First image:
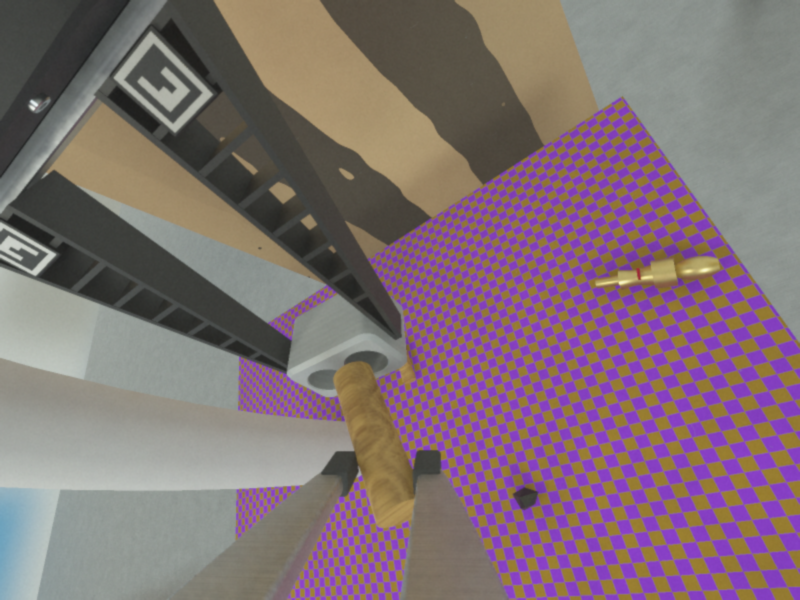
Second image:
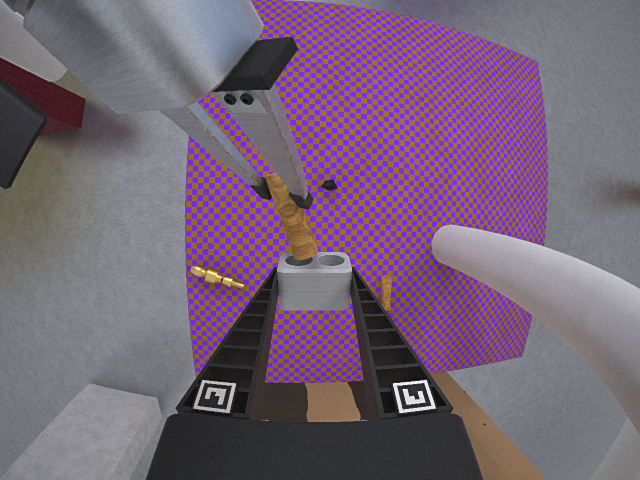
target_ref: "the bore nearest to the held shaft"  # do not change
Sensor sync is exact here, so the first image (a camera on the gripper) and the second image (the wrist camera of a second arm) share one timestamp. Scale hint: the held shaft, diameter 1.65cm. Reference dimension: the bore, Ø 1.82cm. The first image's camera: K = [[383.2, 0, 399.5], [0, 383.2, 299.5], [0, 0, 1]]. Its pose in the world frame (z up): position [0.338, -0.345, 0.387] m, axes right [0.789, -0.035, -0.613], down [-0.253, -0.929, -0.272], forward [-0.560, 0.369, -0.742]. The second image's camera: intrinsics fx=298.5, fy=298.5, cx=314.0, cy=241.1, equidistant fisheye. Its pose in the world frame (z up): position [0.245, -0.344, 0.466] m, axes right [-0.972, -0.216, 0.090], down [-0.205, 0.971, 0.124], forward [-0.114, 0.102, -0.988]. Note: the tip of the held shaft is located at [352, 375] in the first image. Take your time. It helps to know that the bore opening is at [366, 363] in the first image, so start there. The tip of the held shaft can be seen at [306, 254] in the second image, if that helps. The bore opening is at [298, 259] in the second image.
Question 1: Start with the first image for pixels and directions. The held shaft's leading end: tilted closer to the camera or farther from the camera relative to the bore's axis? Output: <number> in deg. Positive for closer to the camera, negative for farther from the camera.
-9
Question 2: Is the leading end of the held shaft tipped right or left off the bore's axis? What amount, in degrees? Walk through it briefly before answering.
Leading end at [352, 375]
50 mm back along its center line: [393, 491]
If it were straight, that would be at [350, 508]
The difference has a component of 43.2 px right
At about 3.08 px/mm, that's 43.2 / 3.08 = 14.0 mm
Its back end leans asin(14.0 / 50) = 16° that way, so its leading end points left
Final answer: Left, 16°
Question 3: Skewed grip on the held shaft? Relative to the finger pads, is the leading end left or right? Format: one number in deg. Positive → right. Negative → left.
-23
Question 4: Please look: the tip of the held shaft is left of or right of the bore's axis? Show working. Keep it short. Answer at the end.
Leading end at [352, 375], bore at [366, 363]
Gap along the axis ≈ 4.9 mm
Pushed straight in, it lands at [353, 365]
Its miss has a component of 13.7 px left
Scale that way ≈ 2.37 px/mm
Offset = 13.7 / 2.37 = 5.8 mm
Final answer: Left
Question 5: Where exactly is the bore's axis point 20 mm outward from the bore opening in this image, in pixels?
[367, 407]
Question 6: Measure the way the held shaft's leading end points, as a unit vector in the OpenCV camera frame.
[-0.35, -0.61, 0.71]
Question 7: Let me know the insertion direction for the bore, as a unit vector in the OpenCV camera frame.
[-0.06, -0.75, 0.66]
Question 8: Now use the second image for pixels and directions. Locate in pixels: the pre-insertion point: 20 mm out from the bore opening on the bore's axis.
[298, 231]
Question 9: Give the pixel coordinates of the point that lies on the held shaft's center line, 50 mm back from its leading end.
[280, 182]
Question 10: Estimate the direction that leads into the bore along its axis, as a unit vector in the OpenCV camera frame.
[0.00, 0.93, 0.37]
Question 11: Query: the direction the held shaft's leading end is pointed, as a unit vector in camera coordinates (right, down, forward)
[0.31, 0.91, 0.29]
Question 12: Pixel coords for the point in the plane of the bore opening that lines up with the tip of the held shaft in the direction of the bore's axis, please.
[306, 261]
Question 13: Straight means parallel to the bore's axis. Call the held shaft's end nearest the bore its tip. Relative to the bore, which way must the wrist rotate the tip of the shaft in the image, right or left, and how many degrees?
Left, 18 degrees
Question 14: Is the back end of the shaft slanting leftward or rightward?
It slants leftward.
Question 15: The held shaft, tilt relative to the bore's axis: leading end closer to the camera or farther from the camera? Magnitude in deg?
Closer, 5°
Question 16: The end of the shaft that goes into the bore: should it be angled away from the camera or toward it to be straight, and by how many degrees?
Away from the camera, 5°
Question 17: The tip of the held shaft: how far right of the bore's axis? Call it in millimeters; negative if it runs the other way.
5.2
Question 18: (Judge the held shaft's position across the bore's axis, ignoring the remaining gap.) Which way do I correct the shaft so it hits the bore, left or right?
left
